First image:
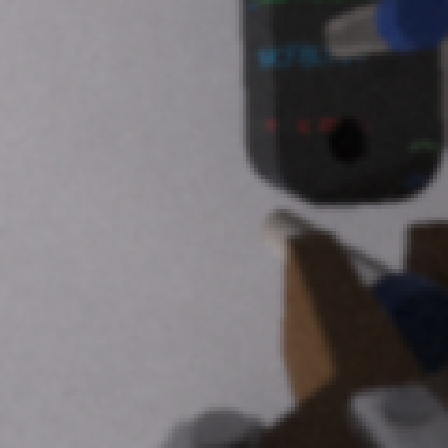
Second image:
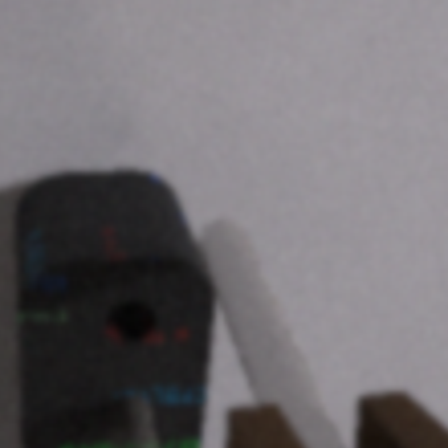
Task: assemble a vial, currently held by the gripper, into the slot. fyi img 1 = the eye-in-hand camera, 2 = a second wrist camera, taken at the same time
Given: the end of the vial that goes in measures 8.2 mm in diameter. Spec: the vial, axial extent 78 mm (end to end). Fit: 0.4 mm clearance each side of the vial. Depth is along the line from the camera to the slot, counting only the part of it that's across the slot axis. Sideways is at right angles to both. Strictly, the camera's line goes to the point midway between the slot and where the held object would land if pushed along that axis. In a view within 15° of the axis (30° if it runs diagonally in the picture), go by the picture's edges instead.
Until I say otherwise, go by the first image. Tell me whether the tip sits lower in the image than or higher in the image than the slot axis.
lower

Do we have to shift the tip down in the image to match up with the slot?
no

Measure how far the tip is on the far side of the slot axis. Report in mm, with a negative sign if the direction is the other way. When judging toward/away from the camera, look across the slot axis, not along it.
-6.6
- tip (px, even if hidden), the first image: (281, 229)
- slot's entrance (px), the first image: (350, 140)
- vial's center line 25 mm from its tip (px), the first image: (311, 251)
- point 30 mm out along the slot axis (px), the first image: (401, 148)
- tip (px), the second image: (220, 239)
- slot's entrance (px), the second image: (131, 322)
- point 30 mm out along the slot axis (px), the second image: (155, 432)
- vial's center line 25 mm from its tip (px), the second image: (255, 321)
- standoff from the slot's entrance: 1.1 mm
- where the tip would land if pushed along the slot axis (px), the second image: (219, 236)
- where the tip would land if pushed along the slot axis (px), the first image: (279, 228)

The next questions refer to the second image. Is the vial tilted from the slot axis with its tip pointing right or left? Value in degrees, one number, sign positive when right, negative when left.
0.0
